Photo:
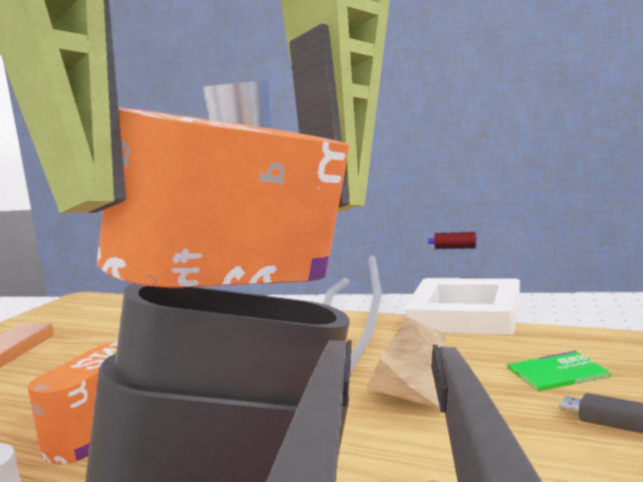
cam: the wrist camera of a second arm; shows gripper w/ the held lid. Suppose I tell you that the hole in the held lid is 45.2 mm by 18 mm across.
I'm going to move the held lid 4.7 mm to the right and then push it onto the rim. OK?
Not yet. Twist the held lid 33° clockwise, as seen from its rear end. Then make that move, and slide it straight on.
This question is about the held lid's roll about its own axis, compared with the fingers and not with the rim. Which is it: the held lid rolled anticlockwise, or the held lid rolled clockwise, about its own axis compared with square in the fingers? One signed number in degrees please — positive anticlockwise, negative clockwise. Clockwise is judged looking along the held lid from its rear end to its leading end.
0
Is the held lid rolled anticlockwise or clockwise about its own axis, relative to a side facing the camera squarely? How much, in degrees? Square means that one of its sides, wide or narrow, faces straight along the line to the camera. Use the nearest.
35° anticlockwise
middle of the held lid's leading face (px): (220, 269)
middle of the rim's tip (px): (239, 303)
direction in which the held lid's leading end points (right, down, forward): [-0.17, 0.97, 0.18]
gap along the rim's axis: 6.4 mm
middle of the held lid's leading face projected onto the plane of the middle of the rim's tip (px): (215, 300)
